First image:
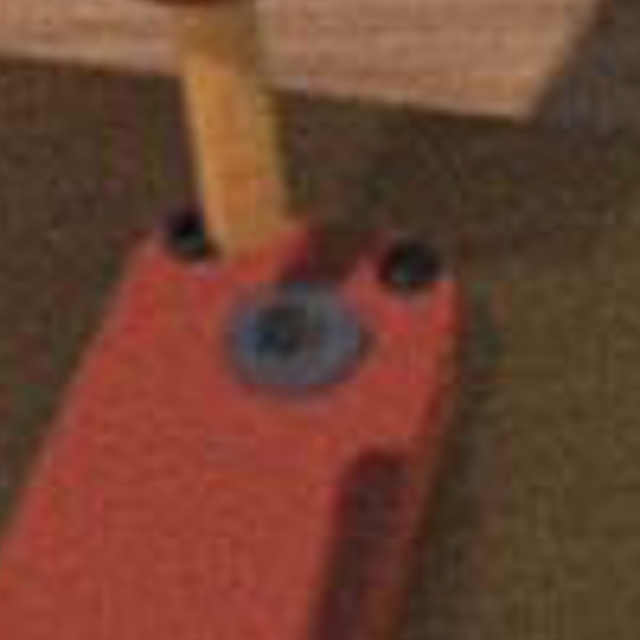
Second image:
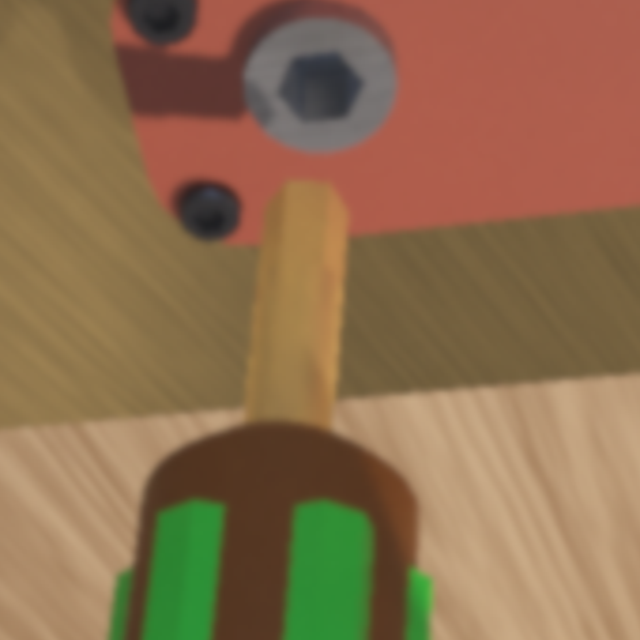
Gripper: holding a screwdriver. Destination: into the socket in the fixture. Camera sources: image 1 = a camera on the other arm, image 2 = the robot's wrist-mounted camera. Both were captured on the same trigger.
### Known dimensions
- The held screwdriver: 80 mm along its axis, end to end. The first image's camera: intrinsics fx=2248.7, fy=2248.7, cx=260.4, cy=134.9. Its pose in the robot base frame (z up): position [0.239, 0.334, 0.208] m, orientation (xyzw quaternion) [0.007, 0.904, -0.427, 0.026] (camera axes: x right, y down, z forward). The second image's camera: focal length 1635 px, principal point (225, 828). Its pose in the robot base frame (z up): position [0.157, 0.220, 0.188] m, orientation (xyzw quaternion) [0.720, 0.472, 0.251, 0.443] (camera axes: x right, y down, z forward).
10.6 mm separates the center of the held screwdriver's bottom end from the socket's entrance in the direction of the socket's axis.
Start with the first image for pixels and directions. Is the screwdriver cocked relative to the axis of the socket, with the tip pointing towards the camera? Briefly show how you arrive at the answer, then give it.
Tip at (249, 232)
20 mm back along its center line: (222, 56)
If it were straight, that would be at (235, 63)
The difference has a component of 8.7 px away from the camera
At about 6.88 px/mm, that's 8.7 / 6.88 = 1.3 mm
Its tail end leans asin(1.3 / 20) = 4° that way, so its tip points towards the camera
Final answer: Yes

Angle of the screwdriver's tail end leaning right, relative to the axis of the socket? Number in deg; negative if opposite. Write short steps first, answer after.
Tip at (249, 232)
20 mm back along its center line: (222, 56)
If it were straight, that would be at (235, 63)
The difference has a component of 12.8 px left
At about 11.32 px/mm, that's 12.8 / 11.32 = 1.1 mm
Its tail end leans asin(1.1 / 20) = 3° that way, so its tip points right
Final answer: -3

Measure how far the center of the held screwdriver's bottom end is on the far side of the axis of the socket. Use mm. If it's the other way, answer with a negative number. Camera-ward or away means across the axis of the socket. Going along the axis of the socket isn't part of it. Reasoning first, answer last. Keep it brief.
The first image: tip at (249, 232), socket at (290, 330)
The second image: tip at (306, 205), socket at (320, 88)
Let g be the gap along the axis, d the offset away from the first image's camera, and s the offset to the right in the first image
s ≈ -3.3 mm
In the first image it looks 9.4 mm out along the axis: 0.72 g + 0.7 d + 0.01 s = 9.4
In the second image it looks -0.7 mm across the axis (right is positive): -0.88 d - 0.47 s = -0.7
Solving: g = 10.6 mm, d = 2.6 mm
Final answer: 2.6

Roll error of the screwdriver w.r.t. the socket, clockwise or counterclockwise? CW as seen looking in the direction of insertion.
Clockwise

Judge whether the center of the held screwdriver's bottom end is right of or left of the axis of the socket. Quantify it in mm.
Left, 3.3 mm

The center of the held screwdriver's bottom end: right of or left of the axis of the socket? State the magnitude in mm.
Left, 3.3 mm
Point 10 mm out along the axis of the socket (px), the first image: (285, 253)
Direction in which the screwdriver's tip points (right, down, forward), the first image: [0.11, 0.80, 0.58]
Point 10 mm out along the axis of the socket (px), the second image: (316, 162)
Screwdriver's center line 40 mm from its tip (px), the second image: (274, 581)
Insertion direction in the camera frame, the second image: [0.06, -0.87, 0.48]
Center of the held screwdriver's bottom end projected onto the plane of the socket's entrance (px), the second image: (310, 126)
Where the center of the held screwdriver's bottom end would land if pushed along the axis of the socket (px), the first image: (255, 314)
